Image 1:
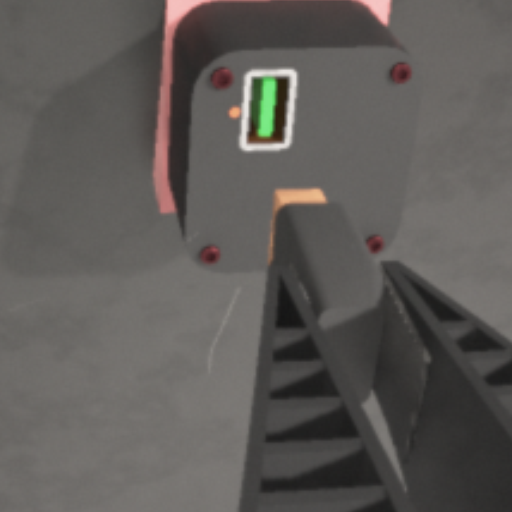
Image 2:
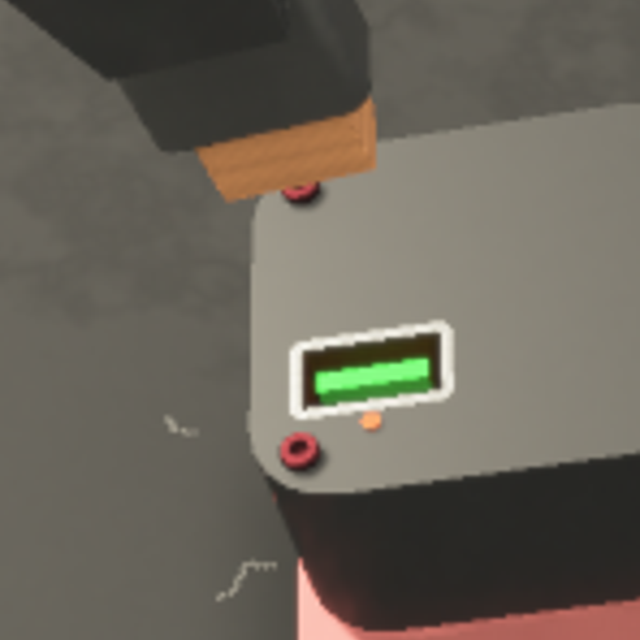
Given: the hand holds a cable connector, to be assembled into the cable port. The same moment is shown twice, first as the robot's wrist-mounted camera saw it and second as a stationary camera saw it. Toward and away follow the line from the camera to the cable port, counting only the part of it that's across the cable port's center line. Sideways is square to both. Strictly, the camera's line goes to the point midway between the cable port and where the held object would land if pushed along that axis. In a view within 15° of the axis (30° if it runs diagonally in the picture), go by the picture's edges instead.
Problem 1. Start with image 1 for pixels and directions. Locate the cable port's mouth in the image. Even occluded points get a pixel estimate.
[268, 110]
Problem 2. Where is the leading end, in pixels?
[293, 229]
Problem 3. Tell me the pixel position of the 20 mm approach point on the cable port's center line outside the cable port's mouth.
[293, 162]
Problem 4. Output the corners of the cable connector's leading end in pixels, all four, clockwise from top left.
[274, 189], [320, 188], [311, 268], [267, 269]
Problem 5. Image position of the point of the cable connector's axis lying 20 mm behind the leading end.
[319, 293]
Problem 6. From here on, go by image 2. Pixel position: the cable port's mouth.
[370, 370]
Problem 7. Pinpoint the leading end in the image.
[301, 155]
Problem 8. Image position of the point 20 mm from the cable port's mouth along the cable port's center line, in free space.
[327, 248]
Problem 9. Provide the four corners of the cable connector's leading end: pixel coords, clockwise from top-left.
[227, 140], [375, 107], [377, 171], [226, 203]
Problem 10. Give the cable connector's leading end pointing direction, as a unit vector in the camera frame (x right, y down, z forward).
[0.29, 0.51, 0.81]
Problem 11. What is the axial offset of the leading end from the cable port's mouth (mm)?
38.5
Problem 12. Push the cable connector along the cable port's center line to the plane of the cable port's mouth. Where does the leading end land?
[387, 402]
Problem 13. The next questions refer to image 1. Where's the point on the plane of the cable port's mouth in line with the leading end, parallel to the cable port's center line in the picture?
[245, 119]
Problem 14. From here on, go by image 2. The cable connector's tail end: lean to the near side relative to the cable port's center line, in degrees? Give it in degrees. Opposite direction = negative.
2
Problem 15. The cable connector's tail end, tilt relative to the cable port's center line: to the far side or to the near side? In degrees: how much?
2° to the near side
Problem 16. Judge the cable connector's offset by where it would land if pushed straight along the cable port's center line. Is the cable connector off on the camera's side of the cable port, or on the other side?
the camera's side
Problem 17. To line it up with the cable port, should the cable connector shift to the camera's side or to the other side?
the other side
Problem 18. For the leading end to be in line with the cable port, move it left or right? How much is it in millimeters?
0.6 mm left
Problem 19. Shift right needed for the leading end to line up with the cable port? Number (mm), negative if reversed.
-0.6
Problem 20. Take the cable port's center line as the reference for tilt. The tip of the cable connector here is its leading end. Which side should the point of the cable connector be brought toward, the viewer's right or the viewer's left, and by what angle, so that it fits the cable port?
The viewer's left, 7°
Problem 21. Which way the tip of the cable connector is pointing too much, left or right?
It points too much to the right.
